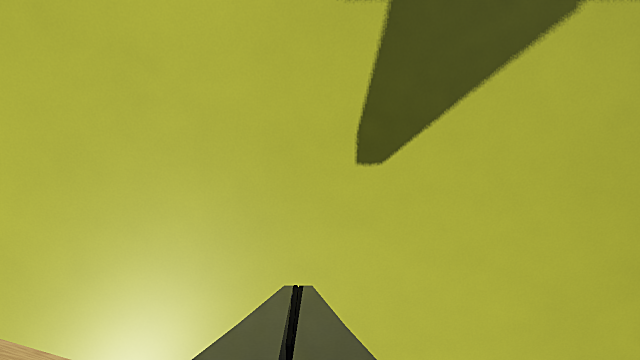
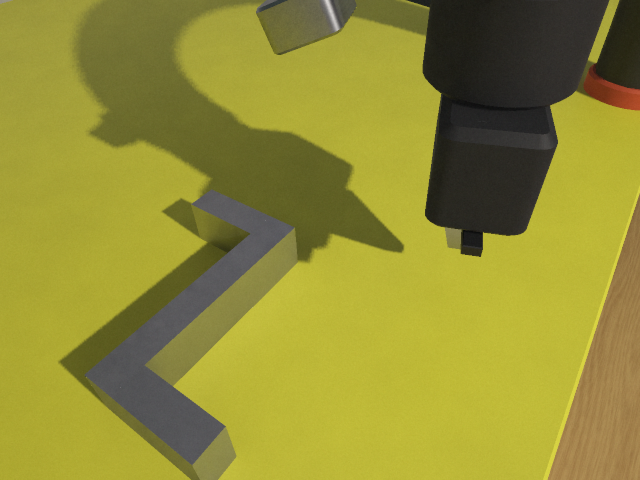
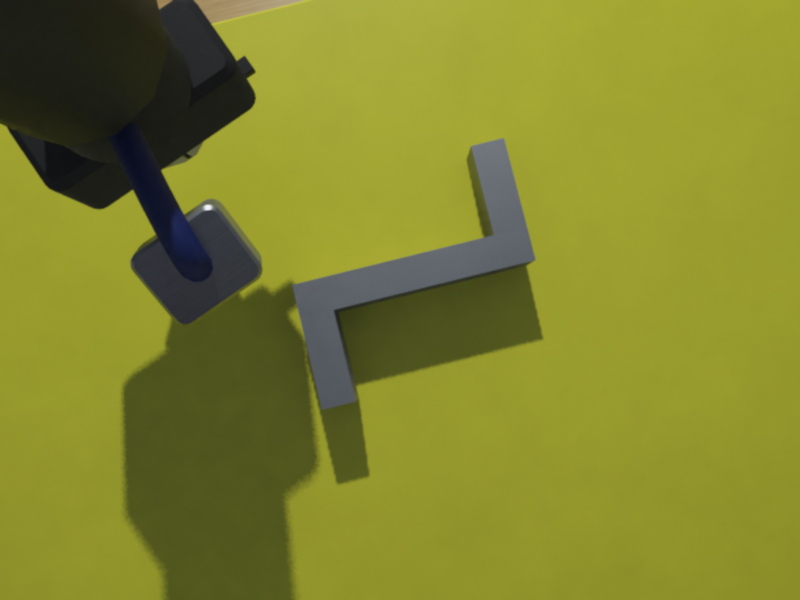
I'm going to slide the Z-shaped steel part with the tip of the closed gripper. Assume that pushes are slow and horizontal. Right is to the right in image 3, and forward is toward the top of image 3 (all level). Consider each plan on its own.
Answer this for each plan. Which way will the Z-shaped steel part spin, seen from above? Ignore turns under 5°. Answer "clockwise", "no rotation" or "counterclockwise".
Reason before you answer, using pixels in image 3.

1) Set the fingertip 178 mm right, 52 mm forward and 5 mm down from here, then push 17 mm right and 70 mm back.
Center of mass: [413, 274]
Path: [472, 71] to [500, 180]
Looking along the push, its line passes 67 mm left of the center of mass.
Pushing on the left turns it clockwise.
Answer: clockwise

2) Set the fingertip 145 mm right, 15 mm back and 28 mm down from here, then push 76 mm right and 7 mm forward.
Center of mass: [413, 274]
Path: [419, 184] to [534, 173]
Looking along the push, its line passes 60 mm left of the center of mass.
Pushing on the left turns it clockwise.
Answer: clockwise

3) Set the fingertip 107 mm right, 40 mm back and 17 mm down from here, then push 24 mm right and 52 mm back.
Center of mass: [413, 274]
Path: [359, 219] to [396, 300]
Looking along the push, its line passes 16 mm right of the center of mass.
Pushing on the right turns it counterclockwise.
Answer: counterclockwise

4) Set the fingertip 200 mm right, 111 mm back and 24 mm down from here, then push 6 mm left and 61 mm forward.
Center of mass: [413, 274]
Path: [504, 331] to [495, 236]
Looking along the push, its line passes 55 mm right of the center of mass.
Pushing on the right turns it counterclockwise.
Answer: counterclockwise

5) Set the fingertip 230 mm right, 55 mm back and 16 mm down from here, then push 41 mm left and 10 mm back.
Center of mass: [413, 274]
Path: [553, 243] to [488, 259]
Looking along the push, its line passes 2 mm left of the center of mass.
That leaves almost no lever to turn it.
Answer: no rotation

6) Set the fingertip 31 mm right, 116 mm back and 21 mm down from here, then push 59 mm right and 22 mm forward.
Center of mass: [413, 274]
Path: [241, 339] to [333, 305]
The line of the push goes through the center of mass.
That leaves almost no lever to turn it.
Answer: no rotation

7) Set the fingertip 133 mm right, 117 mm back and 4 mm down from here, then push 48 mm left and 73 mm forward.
Center of mass: [413, 274]
Path: [400, 340] to [323, 223]
Looking along the push, its line passes 30 mm left of the center of mass.
Pushing on the left turns it clockwise.
Answer: clockwise

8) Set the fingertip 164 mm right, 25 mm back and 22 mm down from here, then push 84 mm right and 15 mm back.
Center of mass: [413, 274]
Path: [448, 197] to [578, 220]
Looking along the push, its line passes 54 mm left of the center of mass.
Pushing on the left turns it clockwise.
Answer: clockwise
